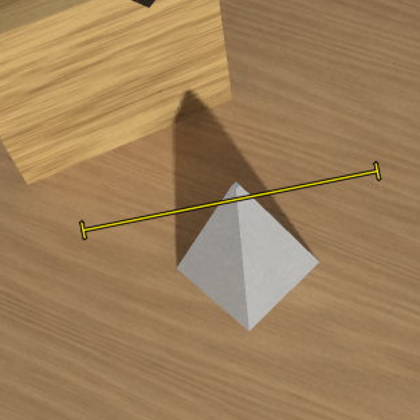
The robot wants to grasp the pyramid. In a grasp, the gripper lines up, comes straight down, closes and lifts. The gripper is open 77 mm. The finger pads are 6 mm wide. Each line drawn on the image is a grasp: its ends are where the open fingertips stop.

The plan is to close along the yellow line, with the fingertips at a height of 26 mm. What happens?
It slips out as the fingers close.
